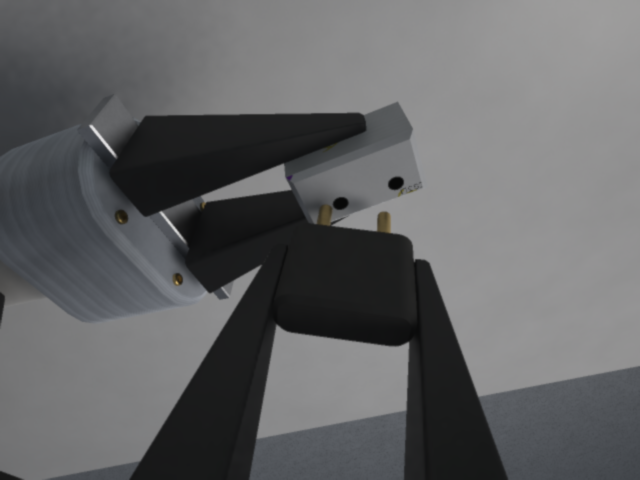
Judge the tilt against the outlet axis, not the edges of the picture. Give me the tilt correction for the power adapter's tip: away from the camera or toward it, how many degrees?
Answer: Toward the camera, 6.1°
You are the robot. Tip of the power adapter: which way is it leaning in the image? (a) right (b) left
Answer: a
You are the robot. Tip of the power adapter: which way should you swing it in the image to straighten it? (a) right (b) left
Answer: b
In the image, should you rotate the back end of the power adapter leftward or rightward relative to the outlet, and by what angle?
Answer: Rightward, 12.1°
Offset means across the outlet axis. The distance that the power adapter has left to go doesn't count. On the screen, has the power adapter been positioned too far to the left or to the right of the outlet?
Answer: It has been positioned too far to the left.
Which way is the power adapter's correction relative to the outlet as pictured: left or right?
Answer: Right
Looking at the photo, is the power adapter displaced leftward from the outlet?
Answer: Yes
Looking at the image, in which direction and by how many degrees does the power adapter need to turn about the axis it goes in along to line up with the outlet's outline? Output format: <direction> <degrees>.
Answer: counterclockwise 23.7
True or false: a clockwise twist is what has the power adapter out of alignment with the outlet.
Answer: True
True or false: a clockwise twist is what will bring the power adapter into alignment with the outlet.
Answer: False
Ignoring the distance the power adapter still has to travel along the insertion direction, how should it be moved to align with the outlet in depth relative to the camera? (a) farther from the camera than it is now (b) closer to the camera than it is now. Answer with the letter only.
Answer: b
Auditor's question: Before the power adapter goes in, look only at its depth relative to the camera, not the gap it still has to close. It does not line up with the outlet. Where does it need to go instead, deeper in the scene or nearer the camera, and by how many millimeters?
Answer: Nearer the camera, 3 mm
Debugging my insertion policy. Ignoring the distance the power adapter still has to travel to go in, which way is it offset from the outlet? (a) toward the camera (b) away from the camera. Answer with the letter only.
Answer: b
